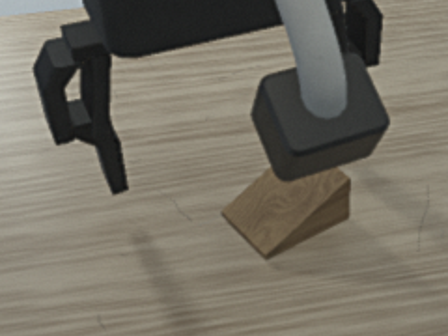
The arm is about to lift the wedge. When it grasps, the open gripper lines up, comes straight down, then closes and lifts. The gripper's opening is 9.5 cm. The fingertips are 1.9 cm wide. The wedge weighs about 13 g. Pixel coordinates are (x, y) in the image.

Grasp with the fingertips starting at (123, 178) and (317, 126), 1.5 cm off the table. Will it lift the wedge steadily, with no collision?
No
